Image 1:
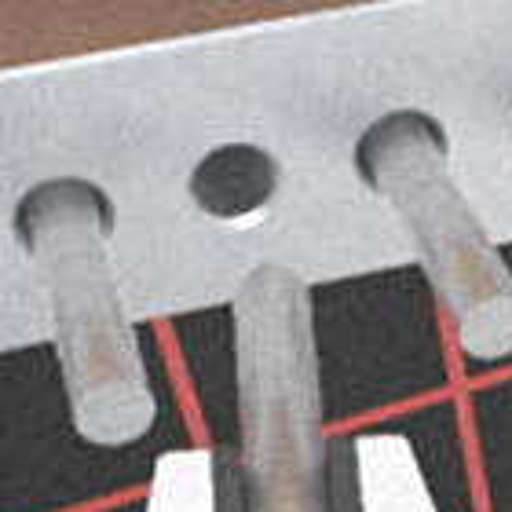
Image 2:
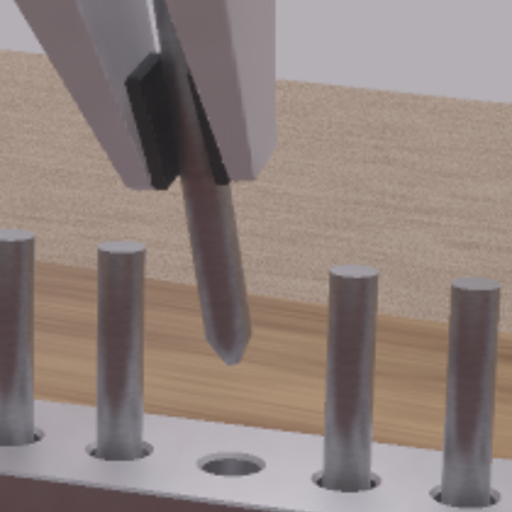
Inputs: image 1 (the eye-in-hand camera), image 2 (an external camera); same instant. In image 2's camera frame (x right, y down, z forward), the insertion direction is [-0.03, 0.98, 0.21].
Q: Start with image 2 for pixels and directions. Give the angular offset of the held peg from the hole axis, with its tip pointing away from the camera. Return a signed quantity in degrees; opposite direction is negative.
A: -3
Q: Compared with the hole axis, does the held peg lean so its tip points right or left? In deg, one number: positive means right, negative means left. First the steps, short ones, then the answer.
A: Tip at (233, 363)
30 mm back along its center line: (197, 130)
If it were straight, that would be at (238, 130)
The difference has a component of 41.6 px left
At about 8.09 px/mm, that's 41.6 / 8.09 = 5.1 mm
Its back end leans asin(5.1 / 30) = 10° that way, so its tip points right
Answer: 10
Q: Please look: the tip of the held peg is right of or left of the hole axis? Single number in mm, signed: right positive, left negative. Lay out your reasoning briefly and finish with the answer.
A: Tip at (233, 363), hole at (231, 464)
Gap along the axis ≈ 13.5 mm
Pushed straight in, it lands at (230, 464)
Its miss has a component of 0.3 px left
Scale that way ≈ 7.83 px/mm
Offset = 0.3 / 7.83 = 0.0 mm
Answer: 0.0
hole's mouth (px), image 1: (235, 186)
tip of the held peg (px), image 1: (269, 271)
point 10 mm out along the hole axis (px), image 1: (260, 248)
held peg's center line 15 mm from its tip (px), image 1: (278, 385)
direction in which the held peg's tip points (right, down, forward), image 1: [-0.12, -0.66, 0.74]
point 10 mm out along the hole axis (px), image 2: (232, 389)
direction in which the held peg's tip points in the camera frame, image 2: [0.14, 0.98, 0.16]
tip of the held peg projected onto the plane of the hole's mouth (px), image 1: (235, 186)
